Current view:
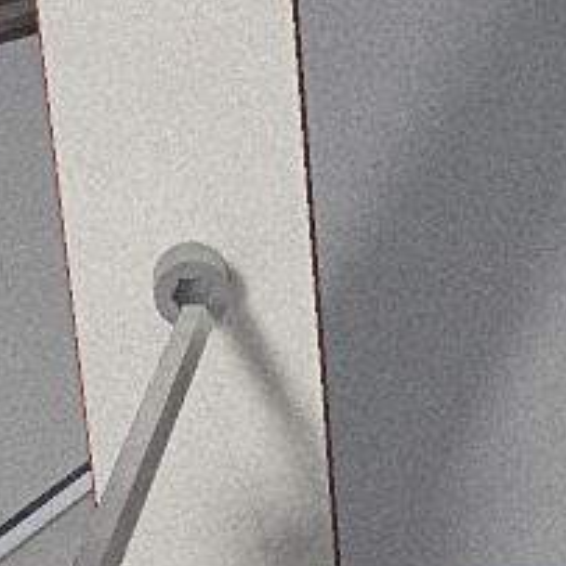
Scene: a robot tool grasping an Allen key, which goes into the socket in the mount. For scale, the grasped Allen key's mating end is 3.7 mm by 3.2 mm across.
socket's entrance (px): (192, 295)
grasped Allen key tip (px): (195, 320)
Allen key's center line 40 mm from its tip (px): (107, 538)
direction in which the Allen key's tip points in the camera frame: [0.00, -0.35, 0.94]
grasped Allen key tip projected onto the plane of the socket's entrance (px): (193, 294)
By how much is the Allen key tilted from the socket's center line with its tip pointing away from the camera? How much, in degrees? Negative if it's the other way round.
1
